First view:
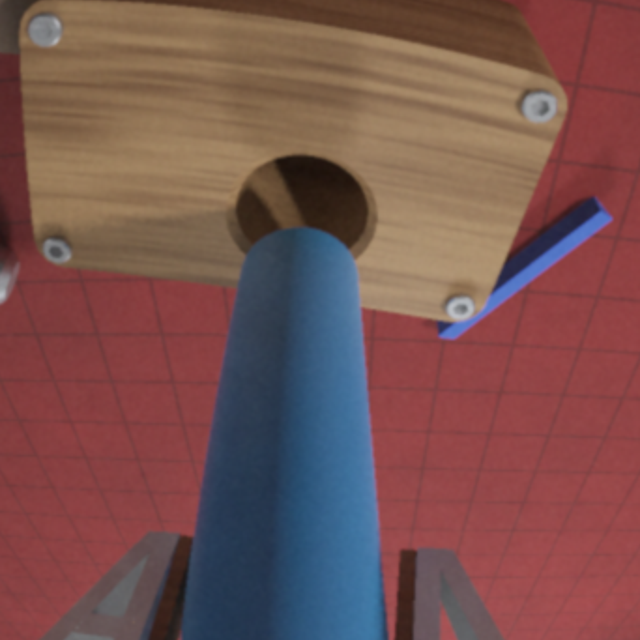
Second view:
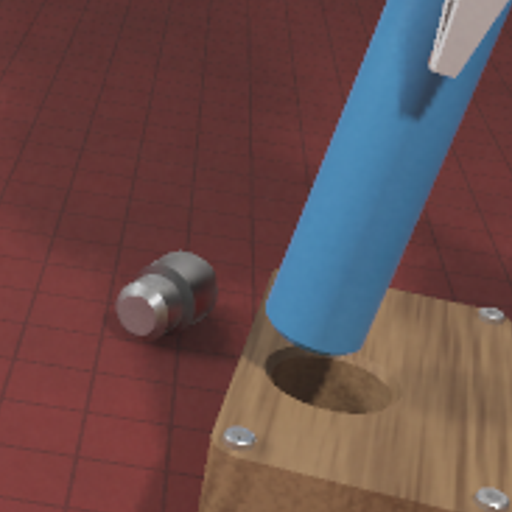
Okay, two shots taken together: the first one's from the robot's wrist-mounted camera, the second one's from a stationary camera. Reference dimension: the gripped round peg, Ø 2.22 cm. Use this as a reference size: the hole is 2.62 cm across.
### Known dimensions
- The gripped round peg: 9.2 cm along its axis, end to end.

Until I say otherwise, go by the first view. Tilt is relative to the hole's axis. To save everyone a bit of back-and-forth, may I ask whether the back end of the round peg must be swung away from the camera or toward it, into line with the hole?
Away
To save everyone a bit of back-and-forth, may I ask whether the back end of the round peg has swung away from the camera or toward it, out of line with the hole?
Toward
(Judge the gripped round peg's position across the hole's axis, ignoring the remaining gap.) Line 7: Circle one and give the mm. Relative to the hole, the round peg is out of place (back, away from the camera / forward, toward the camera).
Back, away from the camera, 6.4 mm
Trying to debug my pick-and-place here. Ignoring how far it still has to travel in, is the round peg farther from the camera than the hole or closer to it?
Farther
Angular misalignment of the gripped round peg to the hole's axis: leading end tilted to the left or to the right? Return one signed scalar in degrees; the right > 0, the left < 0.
-2
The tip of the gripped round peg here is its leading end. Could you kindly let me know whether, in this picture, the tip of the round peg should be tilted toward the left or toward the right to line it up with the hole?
The tip should be tilted toward the right.
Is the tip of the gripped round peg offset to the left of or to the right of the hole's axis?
right
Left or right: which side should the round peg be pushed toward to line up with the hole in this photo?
left
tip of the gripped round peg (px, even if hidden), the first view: (299, 275)
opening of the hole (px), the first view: (300, 217)
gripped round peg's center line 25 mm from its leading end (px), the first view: (294, 350)
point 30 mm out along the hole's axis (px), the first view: (285, 319)
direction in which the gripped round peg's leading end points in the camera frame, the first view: [-0.10, -0.67, 0.74]
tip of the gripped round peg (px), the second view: (311, 331)
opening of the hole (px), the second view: (332, 377)
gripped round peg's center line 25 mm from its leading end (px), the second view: (353, 231)
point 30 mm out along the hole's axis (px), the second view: (358, 251)
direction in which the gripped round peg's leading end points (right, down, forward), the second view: [-0.29, 0.87, 0.39]
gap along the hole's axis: 10.3 mm
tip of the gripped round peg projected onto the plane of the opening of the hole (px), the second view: (302, 374)
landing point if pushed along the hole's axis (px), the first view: (303, 244)
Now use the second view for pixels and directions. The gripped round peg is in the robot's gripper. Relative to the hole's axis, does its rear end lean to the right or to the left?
right
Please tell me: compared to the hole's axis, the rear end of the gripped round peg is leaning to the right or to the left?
right
